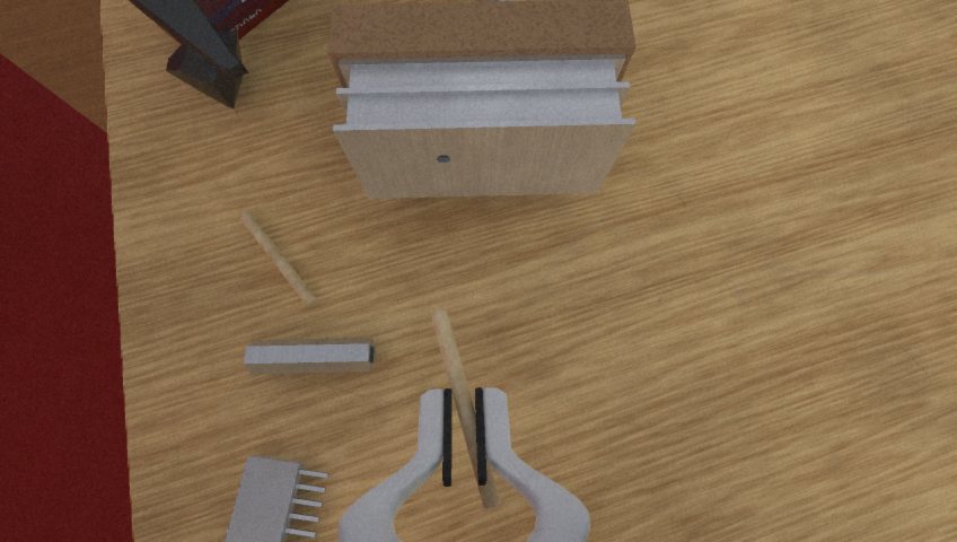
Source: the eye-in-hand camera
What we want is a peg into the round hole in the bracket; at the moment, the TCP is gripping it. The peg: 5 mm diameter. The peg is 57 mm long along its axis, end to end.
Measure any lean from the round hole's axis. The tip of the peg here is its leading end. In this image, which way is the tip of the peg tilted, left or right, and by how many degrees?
Left, 15 degrees
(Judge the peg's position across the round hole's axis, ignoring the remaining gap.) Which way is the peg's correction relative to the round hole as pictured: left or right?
Right
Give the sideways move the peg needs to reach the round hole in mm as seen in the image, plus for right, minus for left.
+2.0 mm
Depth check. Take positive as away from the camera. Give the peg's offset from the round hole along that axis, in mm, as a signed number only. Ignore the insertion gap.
-7.4
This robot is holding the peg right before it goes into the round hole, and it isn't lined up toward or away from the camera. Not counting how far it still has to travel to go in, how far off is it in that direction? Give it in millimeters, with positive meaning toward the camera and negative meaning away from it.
+7.4 mm
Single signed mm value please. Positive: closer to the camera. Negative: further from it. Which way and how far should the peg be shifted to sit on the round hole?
-7.4
